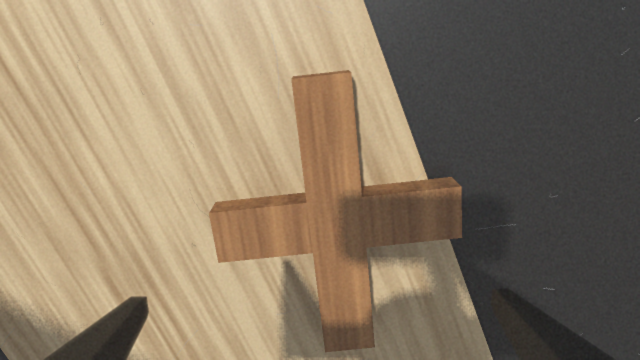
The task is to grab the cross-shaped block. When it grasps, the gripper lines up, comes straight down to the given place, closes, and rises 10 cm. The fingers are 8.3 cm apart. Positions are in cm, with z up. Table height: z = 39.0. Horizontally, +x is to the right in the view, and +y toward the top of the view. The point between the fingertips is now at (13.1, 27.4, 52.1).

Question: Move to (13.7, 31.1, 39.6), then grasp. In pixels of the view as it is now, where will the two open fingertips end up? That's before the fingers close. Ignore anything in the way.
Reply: (242, 90) and (415, 87)

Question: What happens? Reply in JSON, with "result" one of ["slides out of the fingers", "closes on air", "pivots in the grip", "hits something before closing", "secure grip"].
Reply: {"result": "secure grip"}

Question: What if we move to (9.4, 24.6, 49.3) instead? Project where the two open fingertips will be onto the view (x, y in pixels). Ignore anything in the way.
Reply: (70, 333) and (333, 327)

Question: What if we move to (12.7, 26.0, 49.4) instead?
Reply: (168, 297) and (441, 291)

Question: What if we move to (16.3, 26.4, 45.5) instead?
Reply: (293, 232) and (507, 228)
